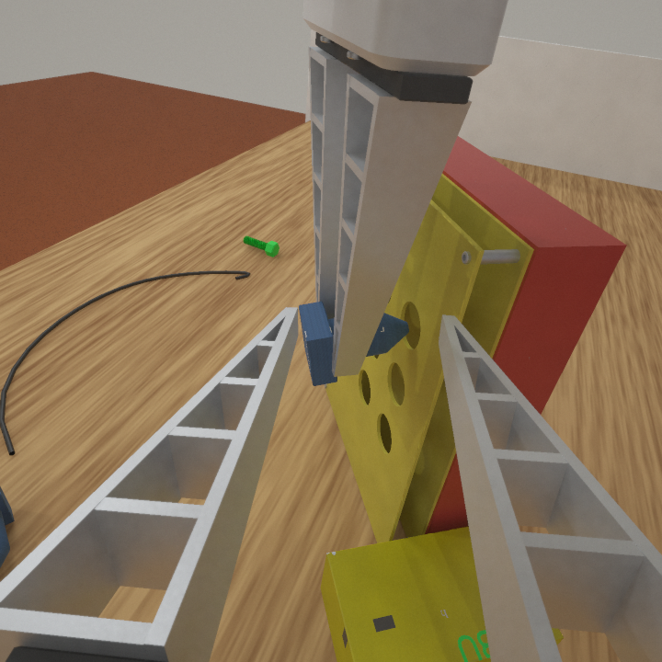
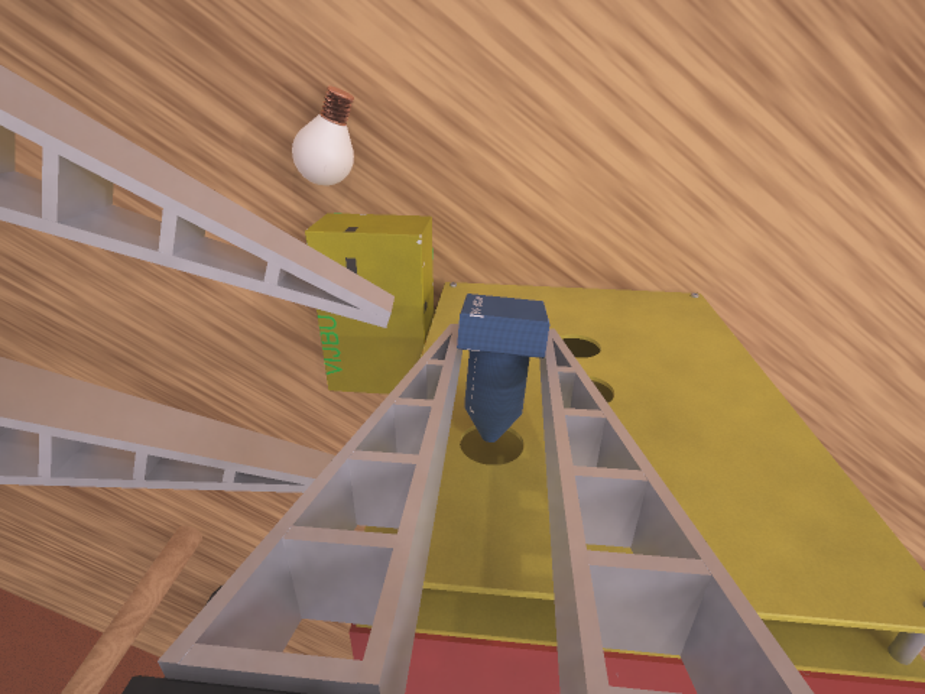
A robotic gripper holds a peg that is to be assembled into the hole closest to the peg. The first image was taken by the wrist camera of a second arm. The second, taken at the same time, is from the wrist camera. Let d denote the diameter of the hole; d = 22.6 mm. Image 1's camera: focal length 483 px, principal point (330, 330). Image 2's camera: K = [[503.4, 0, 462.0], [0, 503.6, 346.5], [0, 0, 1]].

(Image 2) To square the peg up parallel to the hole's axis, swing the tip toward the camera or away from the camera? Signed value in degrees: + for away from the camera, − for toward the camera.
10.3
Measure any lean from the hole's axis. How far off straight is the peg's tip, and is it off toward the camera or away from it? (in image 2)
10.3°, toward the camera
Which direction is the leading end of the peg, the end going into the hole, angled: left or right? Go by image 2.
left
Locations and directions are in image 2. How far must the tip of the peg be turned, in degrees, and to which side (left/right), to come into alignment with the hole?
3.5 degrees, right
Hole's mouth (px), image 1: (409, 325)
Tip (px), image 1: (407, 327)
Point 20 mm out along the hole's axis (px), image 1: (369, 328)
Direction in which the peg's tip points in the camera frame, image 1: [0.98, -0.17, 0.10]
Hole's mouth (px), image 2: (491, 442)
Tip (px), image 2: (489, 438)
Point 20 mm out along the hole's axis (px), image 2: (493, 395)
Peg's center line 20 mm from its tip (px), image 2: (495, 386)
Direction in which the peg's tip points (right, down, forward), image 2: [-0.08, 0.94, 0.33]
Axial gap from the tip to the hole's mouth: 1.6 mm
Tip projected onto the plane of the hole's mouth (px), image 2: (489, 441)
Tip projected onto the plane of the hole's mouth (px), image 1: (410, 327)
